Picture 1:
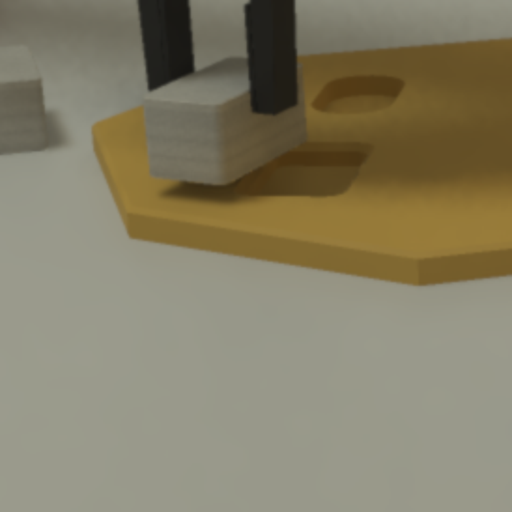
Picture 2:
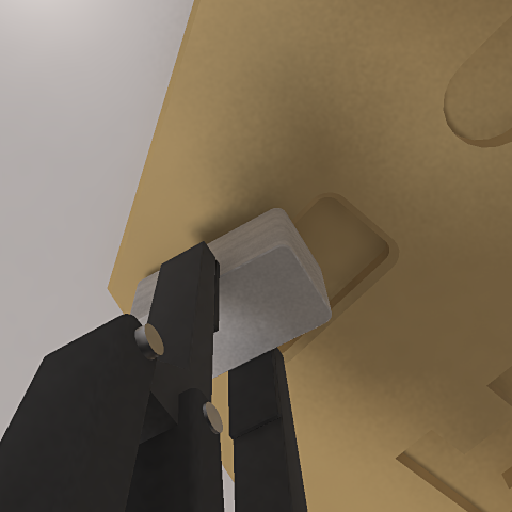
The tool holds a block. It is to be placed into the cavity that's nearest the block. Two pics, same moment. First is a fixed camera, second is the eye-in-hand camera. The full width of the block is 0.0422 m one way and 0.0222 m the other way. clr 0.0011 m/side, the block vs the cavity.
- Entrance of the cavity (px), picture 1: [306, 168]
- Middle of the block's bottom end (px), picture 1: [230, 158]
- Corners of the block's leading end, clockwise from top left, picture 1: [146, 177], [236, 132], [311, 139], [225, 186]
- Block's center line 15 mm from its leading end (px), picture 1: [226, 100]
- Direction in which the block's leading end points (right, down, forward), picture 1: [0.01, 0.93, 0.36]
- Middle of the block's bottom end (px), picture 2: [228, 279]
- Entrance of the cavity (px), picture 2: [301, 283]
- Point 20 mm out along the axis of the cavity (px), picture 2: [310, 326]
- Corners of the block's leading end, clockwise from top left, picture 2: [133, 283], [280, 203], [324, 274], [181, 347]
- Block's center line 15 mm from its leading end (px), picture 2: [228, 311]
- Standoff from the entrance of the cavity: 5 mm
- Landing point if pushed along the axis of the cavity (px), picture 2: [228, 269]
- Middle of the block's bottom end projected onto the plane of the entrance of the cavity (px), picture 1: [232, 177]
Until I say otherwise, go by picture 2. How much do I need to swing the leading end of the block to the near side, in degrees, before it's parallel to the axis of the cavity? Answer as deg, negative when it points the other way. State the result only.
0.0
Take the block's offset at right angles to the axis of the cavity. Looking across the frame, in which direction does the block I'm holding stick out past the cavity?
To the left.
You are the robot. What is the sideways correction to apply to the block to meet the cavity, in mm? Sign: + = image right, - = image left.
+18 mm
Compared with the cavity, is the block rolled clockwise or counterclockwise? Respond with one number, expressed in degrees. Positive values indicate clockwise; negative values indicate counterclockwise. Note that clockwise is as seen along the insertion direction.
17.7
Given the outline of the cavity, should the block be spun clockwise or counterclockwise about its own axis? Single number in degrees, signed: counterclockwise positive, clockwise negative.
17.7
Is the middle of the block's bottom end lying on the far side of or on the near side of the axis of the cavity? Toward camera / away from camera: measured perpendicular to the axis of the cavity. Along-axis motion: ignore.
Near side
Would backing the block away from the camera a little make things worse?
No
